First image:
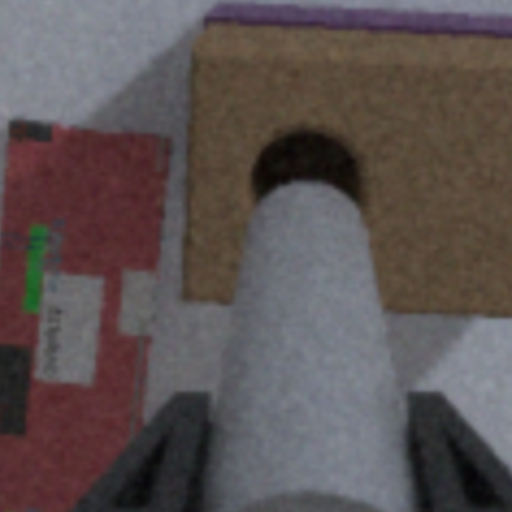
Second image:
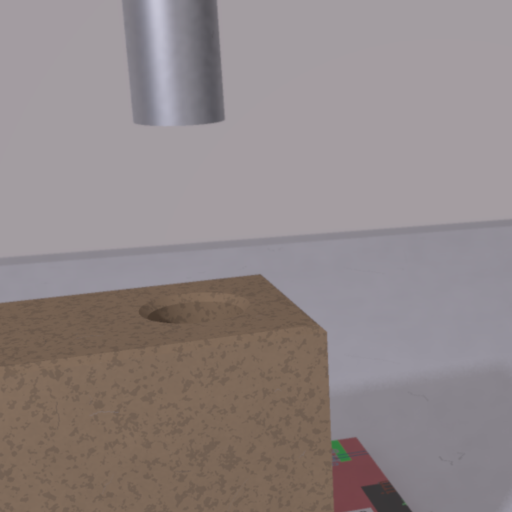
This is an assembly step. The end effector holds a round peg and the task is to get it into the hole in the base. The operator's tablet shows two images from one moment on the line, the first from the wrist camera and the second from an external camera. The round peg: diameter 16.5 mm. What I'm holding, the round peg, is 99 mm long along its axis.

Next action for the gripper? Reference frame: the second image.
It's lined up and straight, so guide it straight in.
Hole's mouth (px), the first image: (305, 187)
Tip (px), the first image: (306, 240)
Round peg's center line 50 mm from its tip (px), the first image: (307, 361)
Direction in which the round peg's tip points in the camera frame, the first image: [0.00, -0.15, 0.99]
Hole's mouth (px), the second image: (195, 307)
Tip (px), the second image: (179, 120)
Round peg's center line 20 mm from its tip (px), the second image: (170, 7)
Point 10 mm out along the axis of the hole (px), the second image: (191, 257)
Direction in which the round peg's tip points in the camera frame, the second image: [0.00, 0.95, 0.31]
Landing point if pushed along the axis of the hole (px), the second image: (194, 307)
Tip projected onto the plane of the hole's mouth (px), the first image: (306, 187)
